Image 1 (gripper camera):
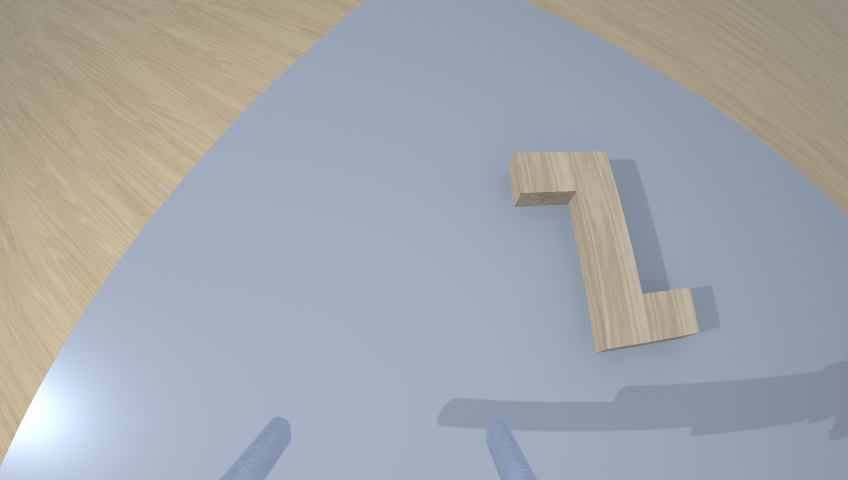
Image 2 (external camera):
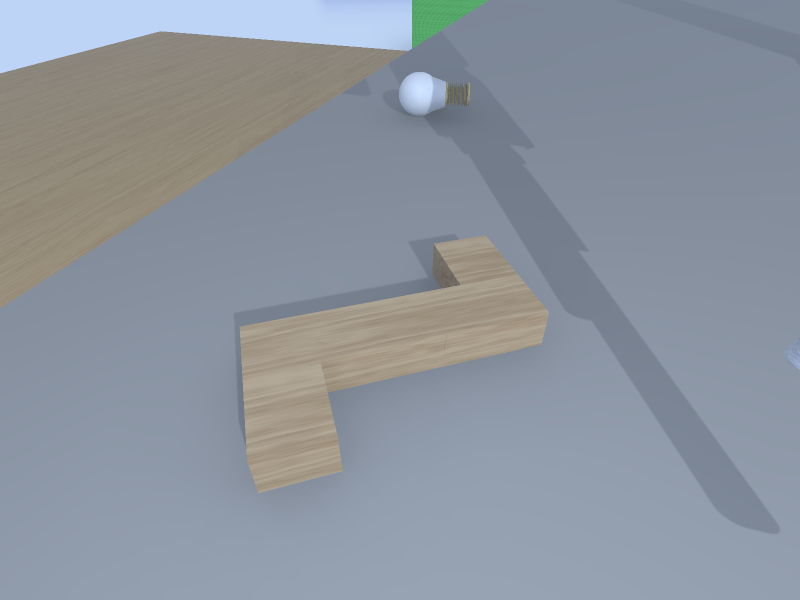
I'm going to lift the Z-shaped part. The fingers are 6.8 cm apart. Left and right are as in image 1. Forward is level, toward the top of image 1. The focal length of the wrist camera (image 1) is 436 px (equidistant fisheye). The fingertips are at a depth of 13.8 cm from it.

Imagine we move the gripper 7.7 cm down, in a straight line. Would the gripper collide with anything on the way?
Yes.

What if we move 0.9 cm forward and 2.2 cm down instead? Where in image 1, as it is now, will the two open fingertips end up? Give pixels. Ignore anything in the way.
(306, 408) and (477, 410)
